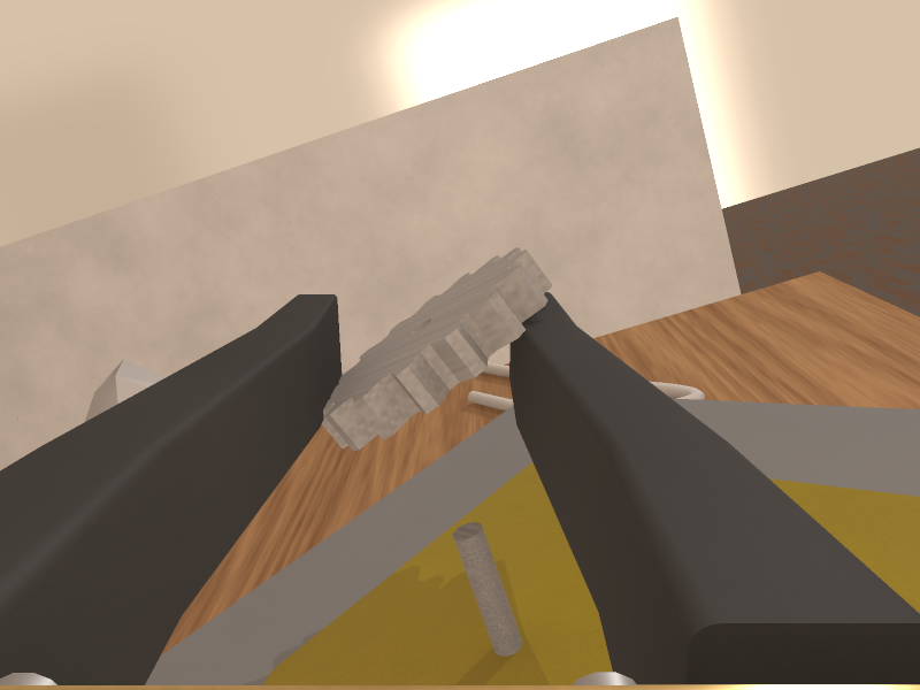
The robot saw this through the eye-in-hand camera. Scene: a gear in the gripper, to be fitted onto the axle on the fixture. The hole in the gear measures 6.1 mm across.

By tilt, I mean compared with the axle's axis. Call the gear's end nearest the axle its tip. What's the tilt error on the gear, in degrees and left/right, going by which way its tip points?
19.0° right

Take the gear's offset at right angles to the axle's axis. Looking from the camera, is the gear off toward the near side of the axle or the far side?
Far side

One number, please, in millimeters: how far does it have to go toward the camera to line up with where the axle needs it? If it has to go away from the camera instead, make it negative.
+24 mm

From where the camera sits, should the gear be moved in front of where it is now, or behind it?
in front

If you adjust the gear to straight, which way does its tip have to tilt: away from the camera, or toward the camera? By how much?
Away from the camera, 4.0 degrees

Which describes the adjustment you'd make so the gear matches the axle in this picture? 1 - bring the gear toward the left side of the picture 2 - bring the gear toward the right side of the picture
1

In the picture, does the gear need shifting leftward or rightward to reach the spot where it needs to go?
It needs shifting leftward.
